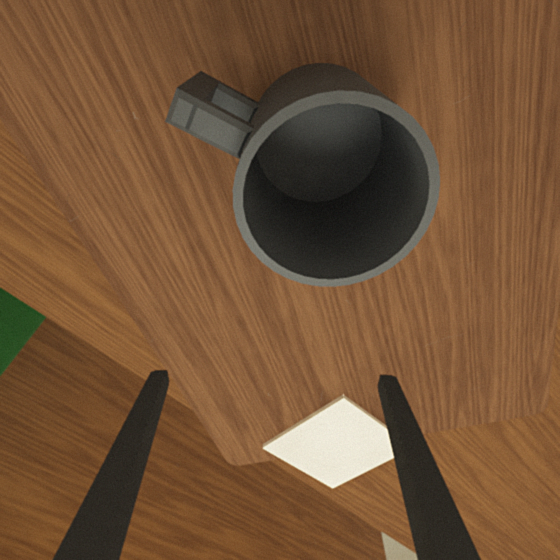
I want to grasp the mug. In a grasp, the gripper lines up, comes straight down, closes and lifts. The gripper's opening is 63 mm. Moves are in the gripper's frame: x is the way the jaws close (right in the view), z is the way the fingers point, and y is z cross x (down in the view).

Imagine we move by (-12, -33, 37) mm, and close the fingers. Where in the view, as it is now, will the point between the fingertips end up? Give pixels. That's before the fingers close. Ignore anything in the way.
(240, 222)

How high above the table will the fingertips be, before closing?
92 mm

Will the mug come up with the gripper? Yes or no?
No
